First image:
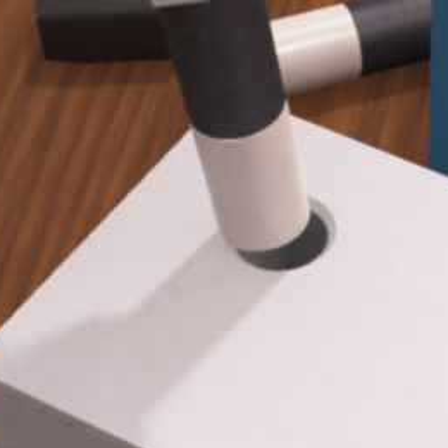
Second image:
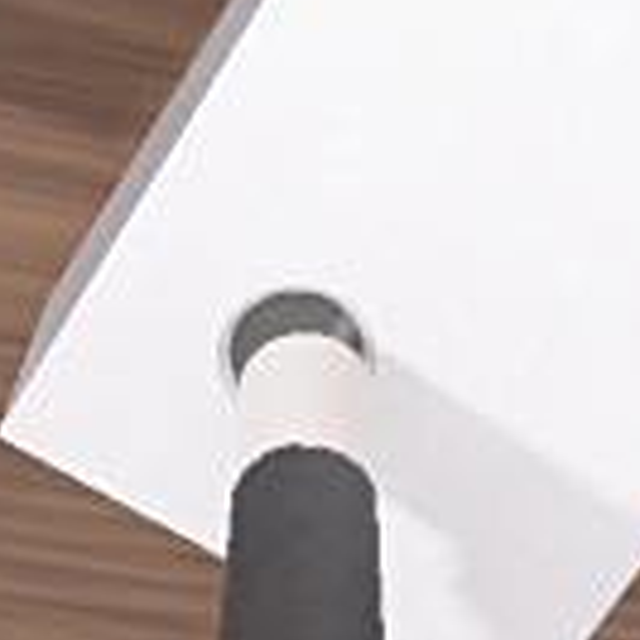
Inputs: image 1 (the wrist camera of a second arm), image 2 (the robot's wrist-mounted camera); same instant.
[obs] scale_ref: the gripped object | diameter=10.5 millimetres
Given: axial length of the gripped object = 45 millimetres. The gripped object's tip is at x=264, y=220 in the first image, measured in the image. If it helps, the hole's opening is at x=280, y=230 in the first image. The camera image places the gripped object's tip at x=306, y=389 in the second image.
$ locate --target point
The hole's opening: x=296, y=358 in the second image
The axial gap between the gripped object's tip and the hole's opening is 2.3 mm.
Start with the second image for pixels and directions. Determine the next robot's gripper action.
Tilt the gripped object's tail end 7° toward the camera, pivoting on its tip. Shift the gripped object 0.8 mm left and 1.7 mm toward the camera. Then guide it straight in.
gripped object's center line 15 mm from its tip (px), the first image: x=238, y=112
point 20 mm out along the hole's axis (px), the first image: x=270, y=85
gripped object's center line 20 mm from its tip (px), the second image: x=303, y=541
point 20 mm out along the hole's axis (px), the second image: x=294, y=473
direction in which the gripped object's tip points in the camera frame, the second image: [0.00, -0.41, 0.91]
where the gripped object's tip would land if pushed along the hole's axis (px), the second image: x=306, y=377
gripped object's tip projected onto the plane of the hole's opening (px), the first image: x=265, y=235
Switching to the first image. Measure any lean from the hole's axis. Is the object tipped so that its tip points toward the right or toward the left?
Its tip points toward the right.
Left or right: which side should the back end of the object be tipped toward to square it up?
Right
